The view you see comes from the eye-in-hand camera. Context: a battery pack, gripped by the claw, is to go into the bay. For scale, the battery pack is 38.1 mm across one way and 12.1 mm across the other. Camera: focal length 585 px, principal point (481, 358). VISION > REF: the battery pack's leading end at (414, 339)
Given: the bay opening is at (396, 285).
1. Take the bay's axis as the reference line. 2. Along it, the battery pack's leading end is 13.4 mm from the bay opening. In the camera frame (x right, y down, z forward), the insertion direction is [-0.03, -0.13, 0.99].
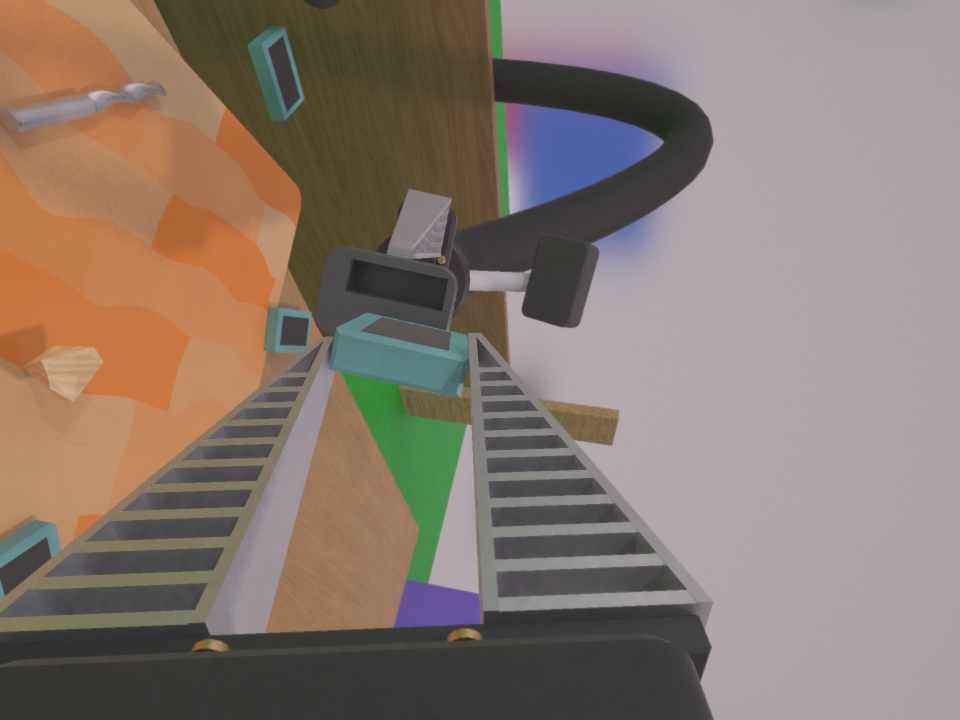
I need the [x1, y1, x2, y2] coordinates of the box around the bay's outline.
[345, 258, 448, 311]
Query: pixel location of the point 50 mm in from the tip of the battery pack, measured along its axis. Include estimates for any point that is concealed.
(401, 359)
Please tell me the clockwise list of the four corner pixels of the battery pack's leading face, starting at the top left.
(370, 316), (462, 337), (457, 360), (365, 340)
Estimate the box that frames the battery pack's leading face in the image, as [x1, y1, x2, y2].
[365, 316, 462, 360]
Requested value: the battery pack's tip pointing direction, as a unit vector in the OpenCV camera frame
[-0.04, -0.15, 0.99]
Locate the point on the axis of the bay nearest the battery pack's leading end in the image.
(392, 285)
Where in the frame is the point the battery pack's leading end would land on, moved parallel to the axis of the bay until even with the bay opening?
(417, 335)
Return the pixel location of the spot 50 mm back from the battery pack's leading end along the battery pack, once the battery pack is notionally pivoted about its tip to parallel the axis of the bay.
(399, 355)
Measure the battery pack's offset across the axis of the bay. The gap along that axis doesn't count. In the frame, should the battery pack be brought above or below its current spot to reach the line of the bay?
Above
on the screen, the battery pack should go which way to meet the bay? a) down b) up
b
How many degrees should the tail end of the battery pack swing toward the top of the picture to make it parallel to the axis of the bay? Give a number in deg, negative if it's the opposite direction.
1.3
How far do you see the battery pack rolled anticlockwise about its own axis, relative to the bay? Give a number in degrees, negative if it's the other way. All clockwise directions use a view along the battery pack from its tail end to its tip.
-1.1
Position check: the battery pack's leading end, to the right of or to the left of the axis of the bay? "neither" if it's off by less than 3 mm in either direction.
Right
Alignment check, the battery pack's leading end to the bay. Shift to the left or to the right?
Left
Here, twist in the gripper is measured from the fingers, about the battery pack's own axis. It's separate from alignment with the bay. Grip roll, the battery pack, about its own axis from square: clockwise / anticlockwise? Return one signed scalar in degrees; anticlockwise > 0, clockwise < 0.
-14.2
